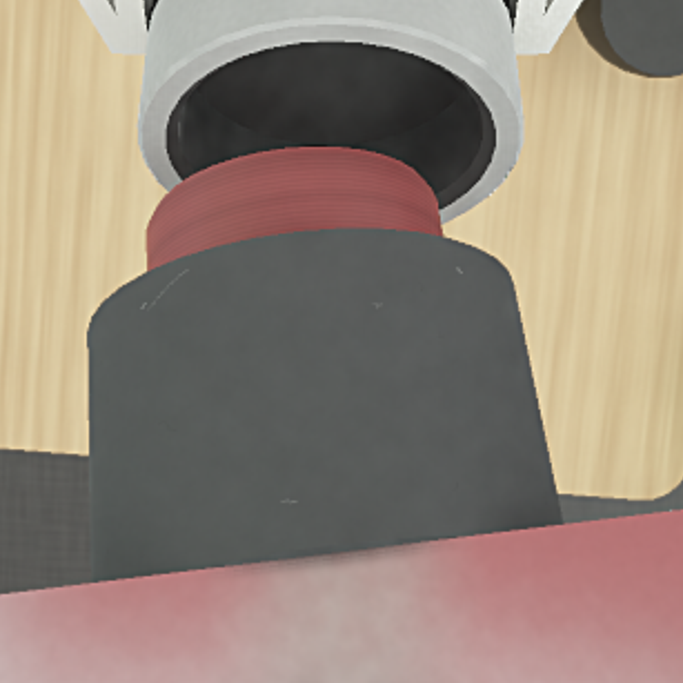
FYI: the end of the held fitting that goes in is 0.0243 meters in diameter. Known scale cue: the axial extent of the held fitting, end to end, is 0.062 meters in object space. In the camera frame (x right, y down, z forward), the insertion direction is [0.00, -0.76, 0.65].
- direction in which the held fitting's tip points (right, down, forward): [-0.12, -0.83, 0.55]
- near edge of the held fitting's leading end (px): [292, 147]
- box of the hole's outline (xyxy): [177, 50, 484, 228]
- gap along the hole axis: 4.9 mm
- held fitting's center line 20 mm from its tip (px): [318, 455]
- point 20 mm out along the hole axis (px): [331, 367]
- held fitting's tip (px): [291, 213]
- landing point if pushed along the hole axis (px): [292, 164]
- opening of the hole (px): [330, 147]

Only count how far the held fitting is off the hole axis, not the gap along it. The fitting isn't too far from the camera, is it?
Yes, it is.

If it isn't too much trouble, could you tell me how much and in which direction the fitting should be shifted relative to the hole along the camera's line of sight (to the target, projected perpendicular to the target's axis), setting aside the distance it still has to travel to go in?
2.6 mm toward the camera

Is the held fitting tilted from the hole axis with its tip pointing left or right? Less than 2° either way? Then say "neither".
left

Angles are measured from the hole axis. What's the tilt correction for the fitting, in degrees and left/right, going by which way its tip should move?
6.6° right

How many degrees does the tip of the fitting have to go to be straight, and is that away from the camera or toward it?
7.1°, away from the camera

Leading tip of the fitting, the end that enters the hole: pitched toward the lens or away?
Toward the lens
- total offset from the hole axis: 4.2 mm
